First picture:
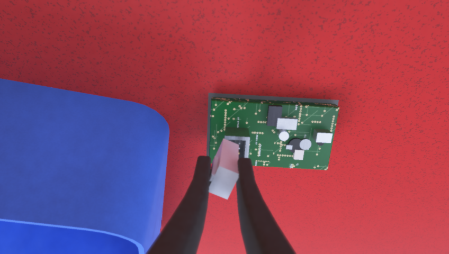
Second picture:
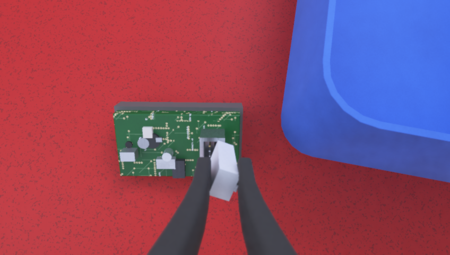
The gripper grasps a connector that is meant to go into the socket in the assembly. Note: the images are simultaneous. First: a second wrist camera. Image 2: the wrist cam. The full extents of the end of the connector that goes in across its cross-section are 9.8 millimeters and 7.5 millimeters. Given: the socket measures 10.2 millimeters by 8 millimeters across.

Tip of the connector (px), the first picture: (226, 150)
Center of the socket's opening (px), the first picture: (236, 150)
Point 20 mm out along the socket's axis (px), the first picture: (237, 171)
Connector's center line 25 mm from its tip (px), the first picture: (223, 177)
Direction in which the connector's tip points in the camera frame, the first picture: [0.05, -0.32, 0.95]
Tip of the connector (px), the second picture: (221, 151)
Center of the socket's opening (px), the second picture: (212, 151)
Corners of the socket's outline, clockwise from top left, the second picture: (203, 141), (221, 141), (220, 162), (203, 161)
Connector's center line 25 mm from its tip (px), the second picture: (223, 179)
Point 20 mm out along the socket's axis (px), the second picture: (210, 172)
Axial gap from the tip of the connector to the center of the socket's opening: 0.3 mm
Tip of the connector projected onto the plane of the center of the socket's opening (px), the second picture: (221, 151)
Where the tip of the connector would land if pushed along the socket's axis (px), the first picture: (226, 150)
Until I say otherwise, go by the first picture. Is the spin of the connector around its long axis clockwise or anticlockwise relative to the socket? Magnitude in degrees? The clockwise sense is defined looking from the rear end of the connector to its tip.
Clockwise, 20 deg
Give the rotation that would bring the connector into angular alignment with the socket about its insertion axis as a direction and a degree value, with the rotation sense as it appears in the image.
anticlockwise 20 deg
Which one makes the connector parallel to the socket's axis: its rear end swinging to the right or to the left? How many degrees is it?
Right, 1 deg
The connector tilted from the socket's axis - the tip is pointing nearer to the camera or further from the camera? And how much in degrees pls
0 deg
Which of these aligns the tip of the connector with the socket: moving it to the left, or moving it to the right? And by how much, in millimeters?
Right, 4.4 mm
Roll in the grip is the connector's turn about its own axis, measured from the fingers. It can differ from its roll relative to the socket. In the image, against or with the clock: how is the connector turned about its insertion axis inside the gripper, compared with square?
with the clock
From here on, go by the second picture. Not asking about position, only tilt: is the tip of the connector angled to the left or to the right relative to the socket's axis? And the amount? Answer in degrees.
Left, 1 deg
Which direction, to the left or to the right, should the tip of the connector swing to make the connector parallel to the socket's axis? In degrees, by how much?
Right, 1 deg
